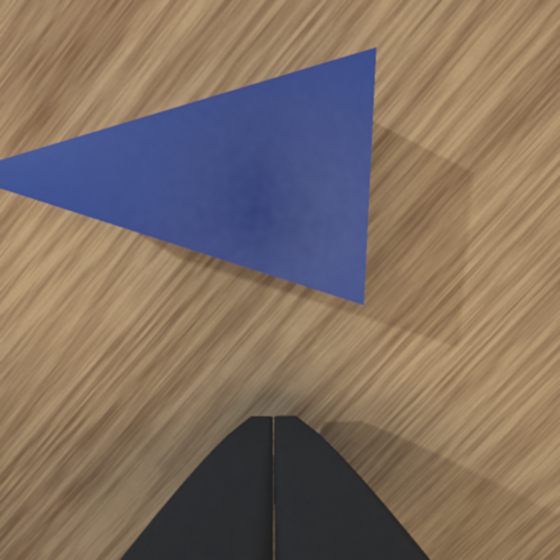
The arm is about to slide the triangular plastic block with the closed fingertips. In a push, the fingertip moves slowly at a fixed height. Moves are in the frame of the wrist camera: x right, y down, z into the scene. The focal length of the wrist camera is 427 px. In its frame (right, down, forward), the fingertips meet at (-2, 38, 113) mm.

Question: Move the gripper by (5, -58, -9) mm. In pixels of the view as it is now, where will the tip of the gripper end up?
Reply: (293, 200)

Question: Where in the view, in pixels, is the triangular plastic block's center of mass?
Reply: (241, 186)

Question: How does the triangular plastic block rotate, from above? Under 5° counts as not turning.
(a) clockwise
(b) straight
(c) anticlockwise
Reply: c

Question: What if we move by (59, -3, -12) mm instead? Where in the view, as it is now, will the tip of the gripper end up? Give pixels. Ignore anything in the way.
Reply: (522, 426)

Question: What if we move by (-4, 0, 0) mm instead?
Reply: (260, 423)

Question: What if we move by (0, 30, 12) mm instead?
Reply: (274, 513)
